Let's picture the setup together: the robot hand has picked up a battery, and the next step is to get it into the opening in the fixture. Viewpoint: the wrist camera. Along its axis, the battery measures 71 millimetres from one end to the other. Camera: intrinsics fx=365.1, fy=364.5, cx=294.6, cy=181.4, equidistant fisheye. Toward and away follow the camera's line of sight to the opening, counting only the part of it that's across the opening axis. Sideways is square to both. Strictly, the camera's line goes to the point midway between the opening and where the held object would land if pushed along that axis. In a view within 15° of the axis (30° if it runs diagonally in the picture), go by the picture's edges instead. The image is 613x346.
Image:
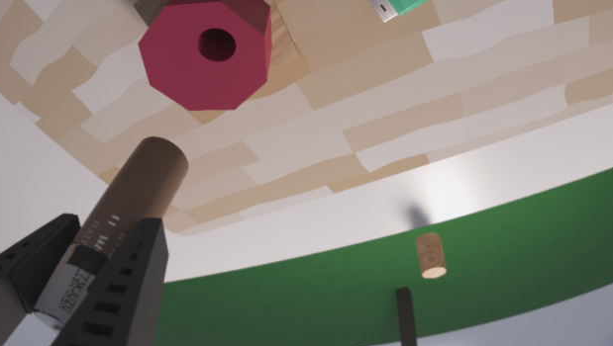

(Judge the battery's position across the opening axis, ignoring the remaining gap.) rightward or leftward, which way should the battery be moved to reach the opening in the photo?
rightward

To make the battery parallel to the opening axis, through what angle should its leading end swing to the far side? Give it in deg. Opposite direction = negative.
-2

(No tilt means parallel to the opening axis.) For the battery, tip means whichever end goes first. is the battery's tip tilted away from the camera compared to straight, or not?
yes

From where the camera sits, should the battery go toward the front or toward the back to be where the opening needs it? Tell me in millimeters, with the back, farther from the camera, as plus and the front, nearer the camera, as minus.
+1.6 mm

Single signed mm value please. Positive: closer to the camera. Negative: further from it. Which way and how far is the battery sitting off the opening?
1.6

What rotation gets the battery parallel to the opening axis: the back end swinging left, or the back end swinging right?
Right

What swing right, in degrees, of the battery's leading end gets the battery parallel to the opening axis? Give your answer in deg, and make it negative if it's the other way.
-11
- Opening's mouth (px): (216, 45)
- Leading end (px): (163, 158)
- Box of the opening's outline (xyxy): [197, 28, 235, 61]
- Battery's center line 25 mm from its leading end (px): (131, 208)
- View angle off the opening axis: 32°
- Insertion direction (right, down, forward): [0.02, -0.77, 0.63]
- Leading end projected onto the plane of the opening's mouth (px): (209, 40)
